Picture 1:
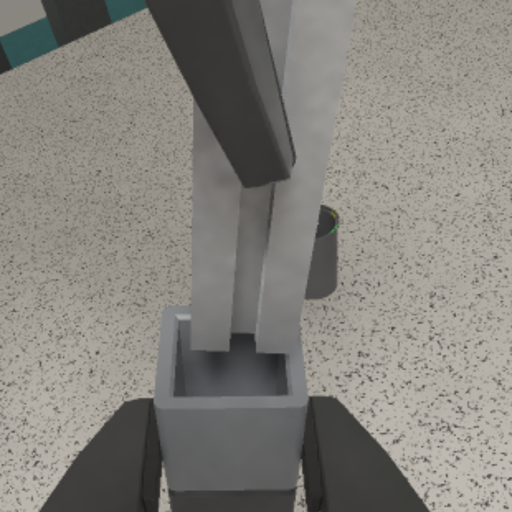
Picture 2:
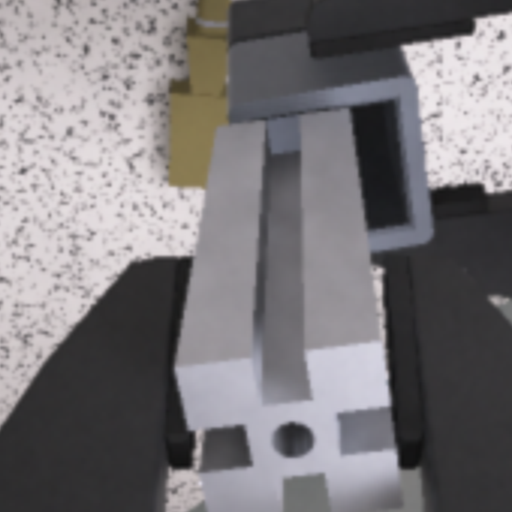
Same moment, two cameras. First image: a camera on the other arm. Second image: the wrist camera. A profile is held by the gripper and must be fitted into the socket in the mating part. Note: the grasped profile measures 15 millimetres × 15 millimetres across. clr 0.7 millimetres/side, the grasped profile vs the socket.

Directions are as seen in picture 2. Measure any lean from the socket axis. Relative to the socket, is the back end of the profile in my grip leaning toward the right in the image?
No
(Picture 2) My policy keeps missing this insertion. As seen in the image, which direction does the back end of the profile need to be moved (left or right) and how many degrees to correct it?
Right, 2 degrees
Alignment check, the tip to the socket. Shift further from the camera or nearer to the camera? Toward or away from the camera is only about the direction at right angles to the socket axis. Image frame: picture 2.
Further
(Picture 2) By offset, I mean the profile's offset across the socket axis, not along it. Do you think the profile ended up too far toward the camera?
Yes
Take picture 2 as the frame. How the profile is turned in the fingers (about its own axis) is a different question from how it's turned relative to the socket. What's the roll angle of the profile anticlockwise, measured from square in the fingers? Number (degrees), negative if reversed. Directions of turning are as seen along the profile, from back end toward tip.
8
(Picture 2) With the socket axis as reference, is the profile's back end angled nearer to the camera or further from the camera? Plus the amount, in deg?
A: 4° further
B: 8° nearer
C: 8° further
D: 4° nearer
D
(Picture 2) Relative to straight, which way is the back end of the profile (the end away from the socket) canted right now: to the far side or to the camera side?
Camera side
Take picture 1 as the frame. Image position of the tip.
[241, 318]
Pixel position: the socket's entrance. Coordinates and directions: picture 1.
[230, 352]
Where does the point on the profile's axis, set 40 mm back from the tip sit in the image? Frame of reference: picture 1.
[268, 25]
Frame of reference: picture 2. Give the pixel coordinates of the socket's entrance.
[333, 176]
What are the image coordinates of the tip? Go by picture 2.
[292, 178]
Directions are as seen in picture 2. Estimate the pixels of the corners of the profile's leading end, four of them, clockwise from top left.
[216, 126], [349, 107], [365, 228], [239, 245]
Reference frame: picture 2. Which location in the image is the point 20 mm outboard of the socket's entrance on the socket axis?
[349, 260]
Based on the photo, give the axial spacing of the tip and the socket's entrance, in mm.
2.6 mm
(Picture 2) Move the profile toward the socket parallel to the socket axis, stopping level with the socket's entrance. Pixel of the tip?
[291, 169]
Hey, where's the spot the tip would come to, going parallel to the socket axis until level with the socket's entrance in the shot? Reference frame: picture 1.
[241, 330]
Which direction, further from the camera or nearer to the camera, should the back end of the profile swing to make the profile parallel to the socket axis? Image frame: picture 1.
Nearer
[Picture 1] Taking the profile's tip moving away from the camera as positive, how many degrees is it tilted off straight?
-2°
